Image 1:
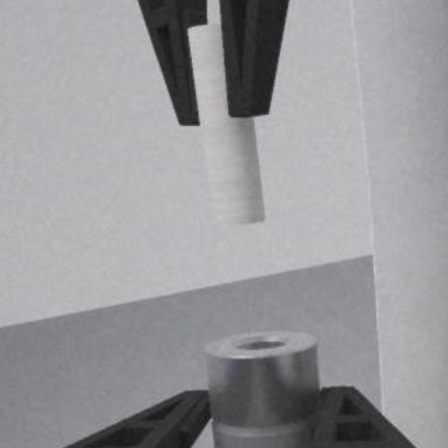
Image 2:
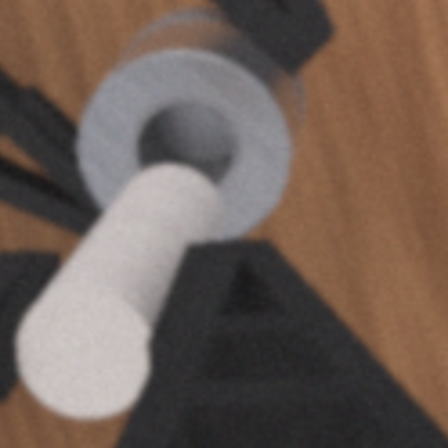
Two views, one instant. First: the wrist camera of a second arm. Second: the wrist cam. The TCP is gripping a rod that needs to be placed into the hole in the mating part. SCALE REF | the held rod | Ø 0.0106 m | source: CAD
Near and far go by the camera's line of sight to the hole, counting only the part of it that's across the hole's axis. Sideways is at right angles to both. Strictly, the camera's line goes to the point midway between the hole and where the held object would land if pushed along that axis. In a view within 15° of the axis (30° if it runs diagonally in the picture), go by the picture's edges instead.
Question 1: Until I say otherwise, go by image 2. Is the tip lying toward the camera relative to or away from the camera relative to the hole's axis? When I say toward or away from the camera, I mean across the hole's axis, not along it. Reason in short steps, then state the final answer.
Image 2: tip at (170, 217), hole at (183, 153)
Image 1: tip at (239, 222), hole at (261, 342)
Let g be the gap along the axis, d the offset away from image 2's camera, and s the offset to the right in image 2
s ≈ 1.6 mm
In image 2 it looks 6.2 mm out along the axis: 0.34 g + 0.94 d - 0.01 s = 6.2
In image 1 it looks 25.0 mm out along the axis: 0.98 g + 0.03 d + 0.21 s = 25.0
Solving: g = 25.2 mm, d = -2.5 mm
So: toward
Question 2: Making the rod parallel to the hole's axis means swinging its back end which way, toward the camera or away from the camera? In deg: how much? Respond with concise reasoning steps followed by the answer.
If it were straight, the rod would be seen about 22° from end-on
It's seen about 19° from end-on
Its back end leans 22 - 19 = 3° toward the camera, so its tip points away from the camera
So: away, 3 degrees
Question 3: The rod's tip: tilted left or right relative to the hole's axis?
right
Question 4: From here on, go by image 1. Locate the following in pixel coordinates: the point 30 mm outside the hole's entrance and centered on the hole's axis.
(250, 198)
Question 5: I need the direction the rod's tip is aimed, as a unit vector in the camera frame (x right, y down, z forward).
[0.07, 0.96, 0.25]
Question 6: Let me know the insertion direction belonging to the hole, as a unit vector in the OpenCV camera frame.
[0.04, 0.98, 0.20]
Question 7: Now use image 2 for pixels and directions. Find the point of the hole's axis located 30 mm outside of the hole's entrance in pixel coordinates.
(138, 249)
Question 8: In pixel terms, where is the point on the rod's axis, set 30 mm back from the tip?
(105, 321)
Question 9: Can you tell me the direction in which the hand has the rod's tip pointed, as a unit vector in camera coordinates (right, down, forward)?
[0.03, -0.18, 0.98]
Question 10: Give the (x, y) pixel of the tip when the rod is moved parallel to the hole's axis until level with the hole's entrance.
(205, 140)
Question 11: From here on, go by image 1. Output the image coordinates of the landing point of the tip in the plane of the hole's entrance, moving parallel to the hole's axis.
(249, 342)
